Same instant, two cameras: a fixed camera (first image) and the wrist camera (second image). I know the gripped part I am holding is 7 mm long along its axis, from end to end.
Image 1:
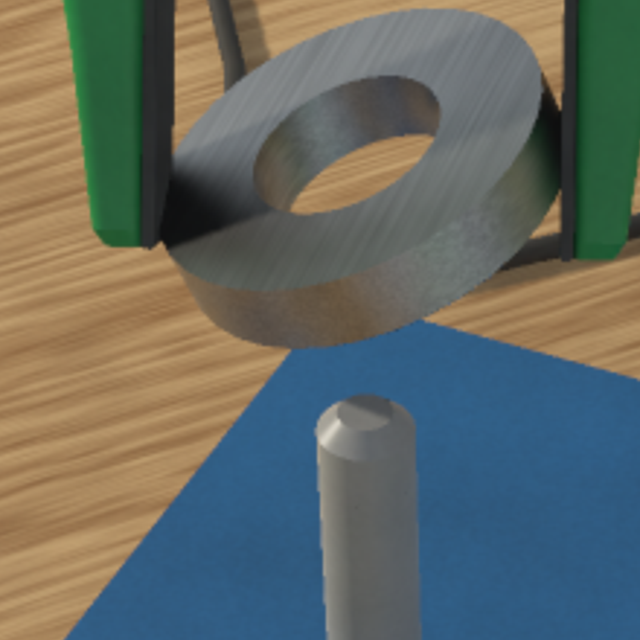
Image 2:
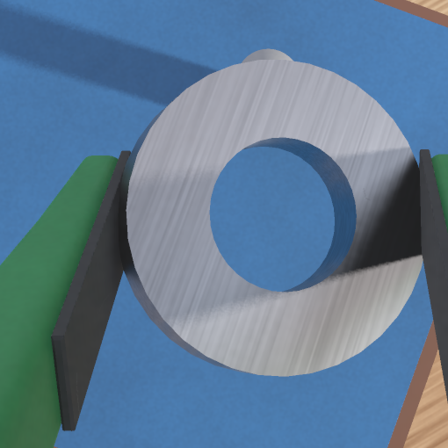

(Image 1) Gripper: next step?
Tilt the gripped part's top 20.4 degrees right and 2.2 degrees away from the camera, pivoting on its lower end. Shift the gripped part 19 mm towards the camera. Then guide it straight on.
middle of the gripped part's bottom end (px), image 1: (376, 202)
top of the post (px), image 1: (365, 412)
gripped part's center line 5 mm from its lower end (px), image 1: (355, 162)
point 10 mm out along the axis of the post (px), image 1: (361, 321)
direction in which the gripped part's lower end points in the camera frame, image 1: [0.39, 0.76, 0.52]
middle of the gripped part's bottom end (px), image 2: (266, 219)
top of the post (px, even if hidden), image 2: (267, 78)
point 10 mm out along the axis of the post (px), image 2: (263, 67)
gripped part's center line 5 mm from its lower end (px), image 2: (278, 215)
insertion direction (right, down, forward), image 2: [-0.02, 0.11, 0.99]
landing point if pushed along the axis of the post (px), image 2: (269, 219)
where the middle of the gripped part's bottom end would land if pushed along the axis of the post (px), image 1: (379, 280)
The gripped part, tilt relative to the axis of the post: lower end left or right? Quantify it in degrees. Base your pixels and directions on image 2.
left, 20.1 degrees
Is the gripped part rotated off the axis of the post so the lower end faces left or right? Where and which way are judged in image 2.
left
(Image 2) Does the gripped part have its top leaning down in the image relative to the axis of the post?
no
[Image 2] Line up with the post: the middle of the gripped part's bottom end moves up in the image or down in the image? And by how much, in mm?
up, 19 mm
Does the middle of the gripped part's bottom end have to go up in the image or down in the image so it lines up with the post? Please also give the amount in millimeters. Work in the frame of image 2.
up, 19 mm
